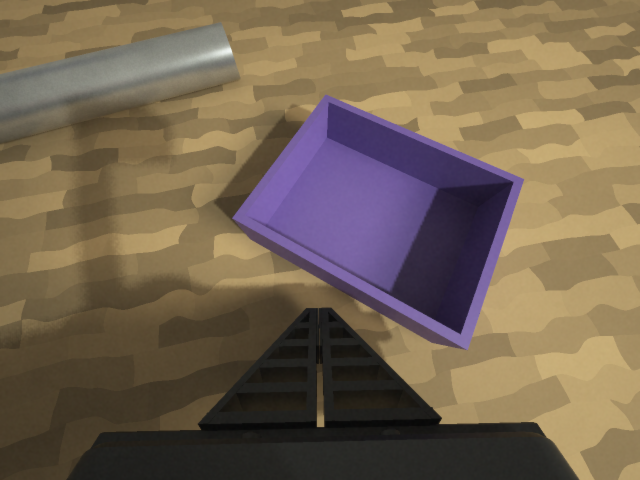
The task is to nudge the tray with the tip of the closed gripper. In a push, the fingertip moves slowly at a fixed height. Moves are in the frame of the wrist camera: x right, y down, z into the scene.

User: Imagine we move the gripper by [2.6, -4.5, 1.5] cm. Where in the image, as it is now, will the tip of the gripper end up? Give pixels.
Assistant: [369, 219]

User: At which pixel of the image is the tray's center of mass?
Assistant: [373, 215]

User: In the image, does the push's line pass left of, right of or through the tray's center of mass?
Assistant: Through it

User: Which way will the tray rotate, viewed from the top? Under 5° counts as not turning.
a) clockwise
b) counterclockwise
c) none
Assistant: c

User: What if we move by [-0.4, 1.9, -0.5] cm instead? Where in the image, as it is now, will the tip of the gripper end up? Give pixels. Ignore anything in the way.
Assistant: [308, 365]
